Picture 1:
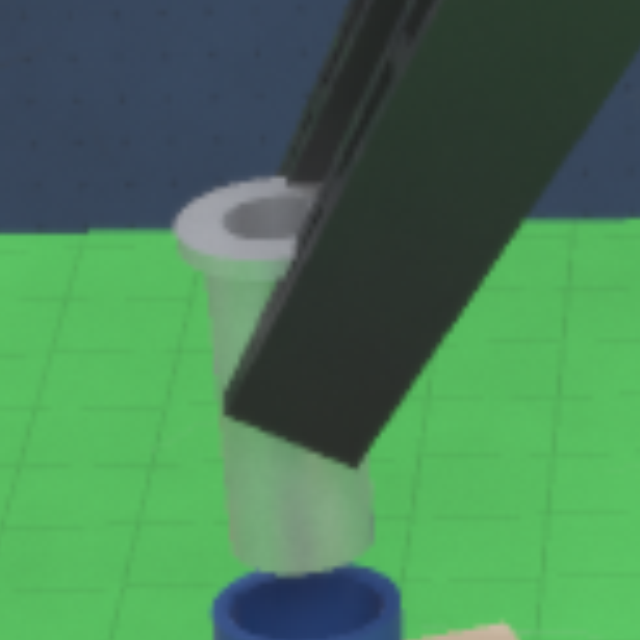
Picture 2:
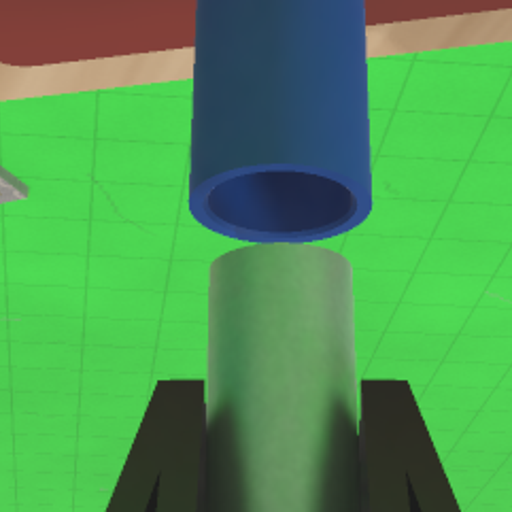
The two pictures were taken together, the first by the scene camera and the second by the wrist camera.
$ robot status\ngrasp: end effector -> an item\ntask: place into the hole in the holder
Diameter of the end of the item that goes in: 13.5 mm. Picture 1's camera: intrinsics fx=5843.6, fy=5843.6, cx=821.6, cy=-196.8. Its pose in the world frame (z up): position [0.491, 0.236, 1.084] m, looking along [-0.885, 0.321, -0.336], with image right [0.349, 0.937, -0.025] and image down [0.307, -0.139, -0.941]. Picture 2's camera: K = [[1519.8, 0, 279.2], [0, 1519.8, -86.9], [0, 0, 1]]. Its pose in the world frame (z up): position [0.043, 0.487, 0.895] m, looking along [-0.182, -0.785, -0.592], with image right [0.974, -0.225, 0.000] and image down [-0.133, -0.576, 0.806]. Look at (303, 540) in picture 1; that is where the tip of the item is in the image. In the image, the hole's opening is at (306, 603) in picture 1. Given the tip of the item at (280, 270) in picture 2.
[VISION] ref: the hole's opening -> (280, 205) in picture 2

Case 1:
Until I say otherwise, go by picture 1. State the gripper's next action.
It's lined up and straight, so push it straight in.
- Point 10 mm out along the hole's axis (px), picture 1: (300, 507)
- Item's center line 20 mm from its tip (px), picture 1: (285, 346)
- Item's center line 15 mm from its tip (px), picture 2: (282, 432)
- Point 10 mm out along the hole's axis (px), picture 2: (280, 305)
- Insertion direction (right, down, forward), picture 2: [0.00, -0.81, 0.59]
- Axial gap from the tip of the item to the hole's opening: 7 mm
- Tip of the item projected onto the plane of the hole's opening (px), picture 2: (280, 205)
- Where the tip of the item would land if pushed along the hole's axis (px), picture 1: (306, 604)
